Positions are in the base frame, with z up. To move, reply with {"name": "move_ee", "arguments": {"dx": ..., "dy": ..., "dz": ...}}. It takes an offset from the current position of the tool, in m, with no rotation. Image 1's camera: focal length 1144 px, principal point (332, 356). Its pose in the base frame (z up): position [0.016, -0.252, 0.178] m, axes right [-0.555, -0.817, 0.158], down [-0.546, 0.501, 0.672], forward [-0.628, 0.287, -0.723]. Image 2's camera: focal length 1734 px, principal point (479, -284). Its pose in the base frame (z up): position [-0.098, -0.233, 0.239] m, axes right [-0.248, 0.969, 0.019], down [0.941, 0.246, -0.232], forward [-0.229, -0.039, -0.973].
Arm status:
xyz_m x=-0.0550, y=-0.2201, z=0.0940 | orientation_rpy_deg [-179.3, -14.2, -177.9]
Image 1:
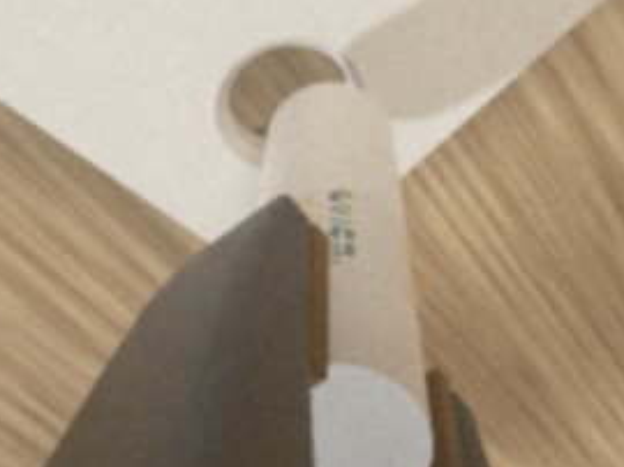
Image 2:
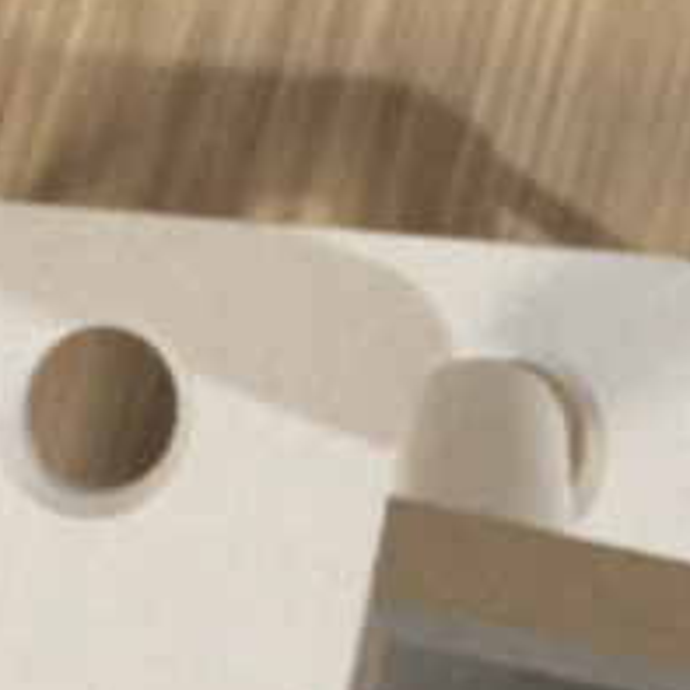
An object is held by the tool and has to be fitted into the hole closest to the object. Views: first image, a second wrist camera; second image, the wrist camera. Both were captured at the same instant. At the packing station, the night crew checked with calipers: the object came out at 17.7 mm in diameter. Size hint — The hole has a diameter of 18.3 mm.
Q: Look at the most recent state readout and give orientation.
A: [-179.3, -14.2, -177.9]
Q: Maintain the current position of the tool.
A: {"name": "move_ee", "arguments": {"dx": 0.0000, "dy": 0.0000, "dz": 0.0000}}
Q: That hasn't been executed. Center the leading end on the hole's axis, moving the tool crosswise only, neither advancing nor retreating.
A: {"name": "move_ee", "arguments": {"dx": 0.0020, "dy": 0.0037, "dz": 0.0000}}
